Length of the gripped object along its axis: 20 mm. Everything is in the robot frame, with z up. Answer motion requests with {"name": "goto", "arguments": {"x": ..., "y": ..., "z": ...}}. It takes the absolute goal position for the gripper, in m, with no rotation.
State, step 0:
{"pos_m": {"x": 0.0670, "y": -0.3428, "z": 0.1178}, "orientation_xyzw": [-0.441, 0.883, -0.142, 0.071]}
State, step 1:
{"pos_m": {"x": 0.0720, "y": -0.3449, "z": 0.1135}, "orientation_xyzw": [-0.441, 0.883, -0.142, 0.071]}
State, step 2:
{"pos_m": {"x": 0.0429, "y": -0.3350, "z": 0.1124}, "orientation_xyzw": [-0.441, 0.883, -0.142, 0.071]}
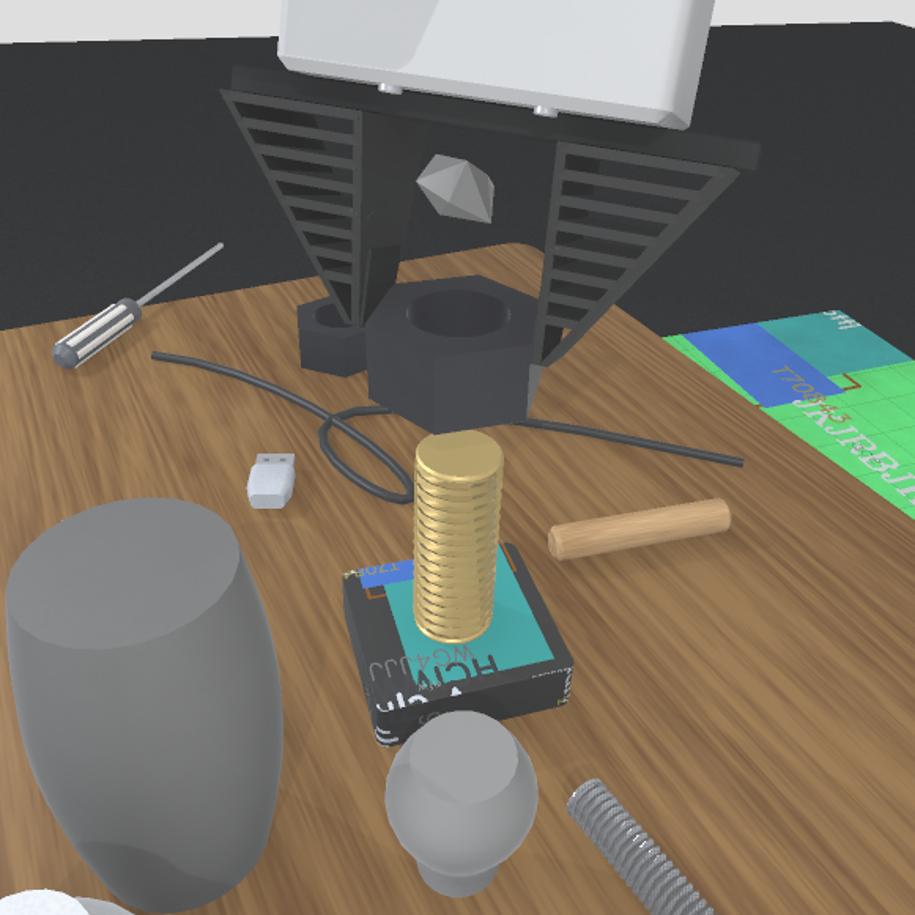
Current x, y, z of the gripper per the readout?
{"x": 0.0429, "y": -0.3350, "z": 0.1124}

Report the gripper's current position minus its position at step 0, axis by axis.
{"x": -0.0241, "y": 0.0078, "z": -0.0054}

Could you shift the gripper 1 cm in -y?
{"name": "goto", "arguments": {"x": 0.0429, "y": -0.3450, "z": 0.1124}}

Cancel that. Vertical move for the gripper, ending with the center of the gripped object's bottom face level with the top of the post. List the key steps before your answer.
Now at {"x": 0.0429, "y": -0.3350, "z": 0.1124}
Move by {"x": 0.0000, "y": 0.0000, "z": -0.0217}
x: 0.0429 + 0.0000 = 0.0429
y: -0.3350 + 0.0000 = -0.3350
z: 0.1124 - 0.0217 = 0.0907
Answer: {"name": "goto", "arguments": {"x": 0.0429, "y": -0.3350, "z": 0.0907}}

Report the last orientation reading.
[-0.441, 0.883, -0.142, 0.071]
